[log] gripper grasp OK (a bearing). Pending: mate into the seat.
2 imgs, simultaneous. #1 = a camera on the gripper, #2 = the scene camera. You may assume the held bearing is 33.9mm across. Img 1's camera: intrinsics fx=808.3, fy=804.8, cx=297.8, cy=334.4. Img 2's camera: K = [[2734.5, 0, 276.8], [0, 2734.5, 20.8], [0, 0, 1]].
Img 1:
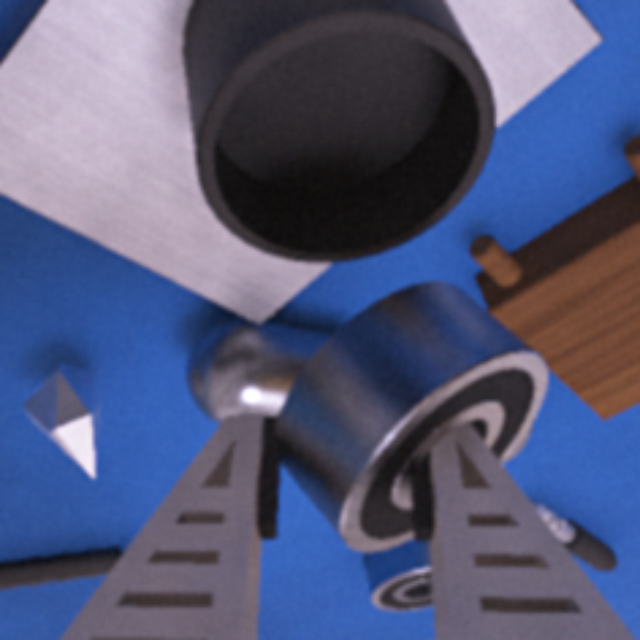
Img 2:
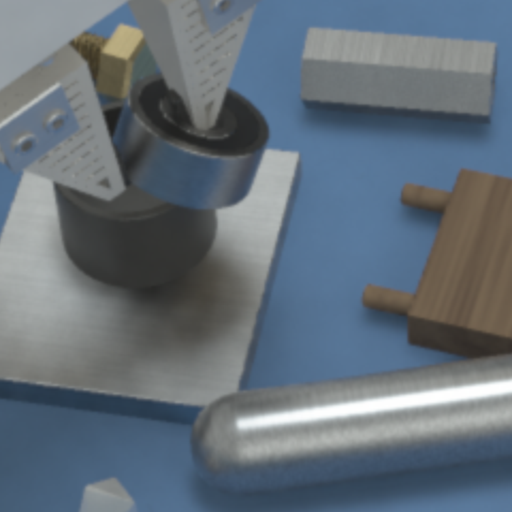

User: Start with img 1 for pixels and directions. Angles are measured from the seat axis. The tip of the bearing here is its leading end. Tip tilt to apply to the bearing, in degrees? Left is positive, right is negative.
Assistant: -26°
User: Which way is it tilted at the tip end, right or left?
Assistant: left
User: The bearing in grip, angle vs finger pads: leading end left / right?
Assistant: left
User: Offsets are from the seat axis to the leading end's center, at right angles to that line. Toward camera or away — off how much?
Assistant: 24 mm away from the camera.
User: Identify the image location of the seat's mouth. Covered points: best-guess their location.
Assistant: (348, 156)
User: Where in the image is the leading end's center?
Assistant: (377, 384)
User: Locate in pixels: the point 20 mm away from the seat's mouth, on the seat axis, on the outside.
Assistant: (383, 265)
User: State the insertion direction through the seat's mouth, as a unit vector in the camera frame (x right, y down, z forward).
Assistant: [-0.16, -0.75, 0.64]
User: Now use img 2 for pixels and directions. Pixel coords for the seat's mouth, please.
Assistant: (130, 157)
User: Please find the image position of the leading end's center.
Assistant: (181, 165)
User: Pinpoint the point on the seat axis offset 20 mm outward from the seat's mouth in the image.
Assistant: (122, 101)
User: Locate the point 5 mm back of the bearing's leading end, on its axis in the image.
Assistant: (187, 147)
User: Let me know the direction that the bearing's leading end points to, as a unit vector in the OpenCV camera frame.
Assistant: [-0.30, 0.83, 0.47]
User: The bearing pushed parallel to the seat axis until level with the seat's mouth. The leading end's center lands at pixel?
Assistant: (187, 217)
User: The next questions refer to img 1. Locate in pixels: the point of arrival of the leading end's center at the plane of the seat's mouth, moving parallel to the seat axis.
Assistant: (350, 285)
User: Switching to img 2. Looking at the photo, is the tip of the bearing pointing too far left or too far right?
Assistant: It's pointing too far left.
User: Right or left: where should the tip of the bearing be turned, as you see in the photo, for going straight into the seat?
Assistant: right
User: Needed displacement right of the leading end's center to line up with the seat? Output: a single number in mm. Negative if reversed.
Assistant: -12
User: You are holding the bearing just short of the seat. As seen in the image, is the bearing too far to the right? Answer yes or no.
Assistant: Yes
